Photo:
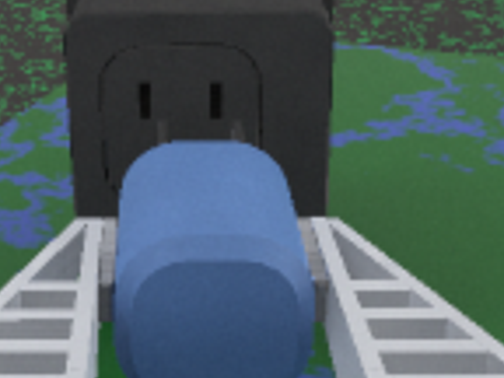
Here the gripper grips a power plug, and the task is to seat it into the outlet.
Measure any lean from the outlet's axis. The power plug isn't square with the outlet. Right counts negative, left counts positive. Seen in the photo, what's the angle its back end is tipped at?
-3°
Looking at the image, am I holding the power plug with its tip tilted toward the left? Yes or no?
Yes
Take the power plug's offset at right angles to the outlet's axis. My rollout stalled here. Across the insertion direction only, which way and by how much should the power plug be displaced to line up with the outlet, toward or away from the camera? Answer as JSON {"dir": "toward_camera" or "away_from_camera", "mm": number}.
{"dir": "toward_camera", "mm": 3.6}
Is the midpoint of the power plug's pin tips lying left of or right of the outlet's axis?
Right
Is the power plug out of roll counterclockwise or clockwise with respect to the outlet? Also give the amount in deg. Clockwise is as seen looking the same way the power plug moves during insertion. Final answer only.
2° clockwise
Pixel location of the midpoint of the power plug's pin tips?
[198, 163]
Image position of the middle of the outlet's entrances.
[181, 127]
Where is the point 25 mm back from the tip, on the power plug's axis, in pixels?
[205, 233]
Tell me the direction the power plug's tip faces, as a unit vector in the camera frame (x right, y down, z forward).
[0.00, -0.39, 0.92]
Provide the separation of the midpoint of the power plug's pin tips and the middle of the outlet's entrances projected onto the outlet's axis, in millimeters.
7.3
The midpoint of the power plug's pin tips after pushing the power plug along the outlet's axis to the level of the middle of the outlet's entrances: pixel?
[199, 146]
